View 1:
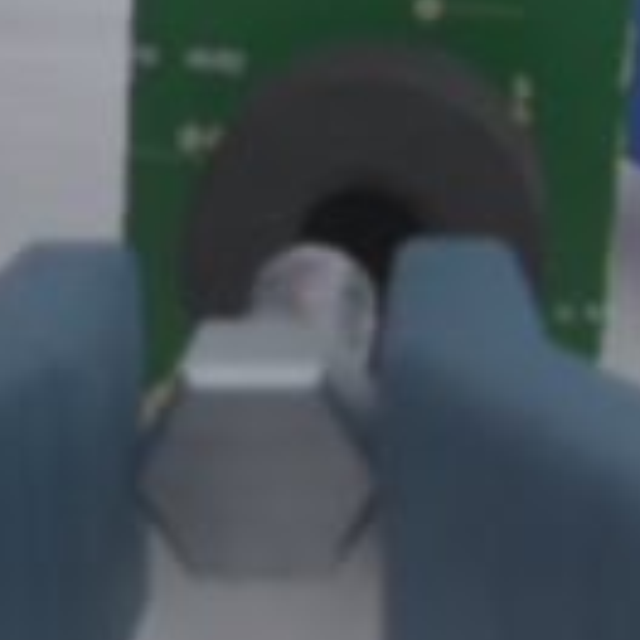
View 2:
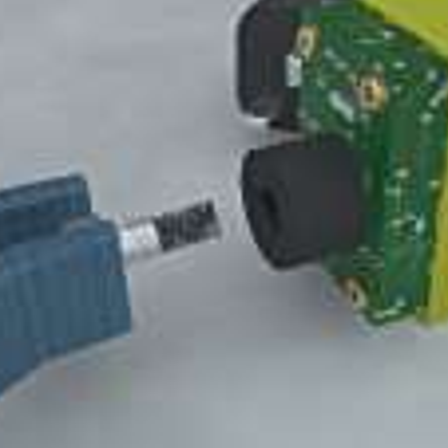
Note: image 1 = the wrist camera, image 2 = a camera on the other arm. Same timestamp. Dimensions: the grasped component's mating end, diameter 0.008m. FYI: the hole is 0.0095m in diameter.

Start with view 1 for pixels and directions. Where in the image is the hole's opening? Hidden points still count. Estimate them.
(360, 260)
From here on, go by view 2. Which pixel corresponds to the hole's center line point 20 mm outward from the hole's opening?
(169, 235)
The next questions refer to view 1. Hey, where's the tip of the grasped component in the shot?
(314, 305)
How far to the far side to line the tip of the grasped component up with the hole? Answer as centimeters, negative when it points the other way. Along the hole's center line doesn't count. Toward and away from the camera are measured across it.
-0.1
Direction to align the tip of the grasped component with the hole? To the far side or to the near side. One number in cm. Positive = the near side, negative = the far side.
0.1
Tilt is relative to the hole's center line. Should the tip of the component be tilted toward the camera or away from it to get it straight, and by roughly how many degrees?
Away from the camera, 3.0°
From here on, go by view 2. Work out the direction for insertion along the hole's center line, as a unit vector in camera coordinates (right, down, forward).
[0.88, -0.26, 0.39]
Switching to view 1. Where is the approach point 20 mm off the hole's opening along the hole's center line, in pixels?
(339, 346)
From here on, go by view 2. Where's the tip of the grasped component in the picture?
(215, 218)
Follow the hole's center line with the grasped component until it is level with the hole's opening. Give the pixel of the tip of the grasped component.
(260, 206)
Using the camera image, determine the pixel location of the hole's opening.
(265, 210)
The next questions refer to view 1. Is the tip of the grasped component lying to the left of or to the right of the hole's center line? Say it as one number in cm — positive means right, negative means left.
-0.2
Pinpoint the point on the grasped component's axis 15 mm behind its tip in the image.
(287, 387)
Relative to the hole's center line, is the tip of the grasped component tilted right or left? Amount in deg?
right, 0.7°
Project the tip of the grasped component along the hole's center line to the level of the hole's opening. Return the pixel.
(326, 265)
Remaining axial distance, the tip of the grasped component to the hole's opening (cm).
1.0 cm
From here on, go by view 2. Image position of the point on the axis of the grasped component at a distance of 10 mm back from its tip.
(166, 232)
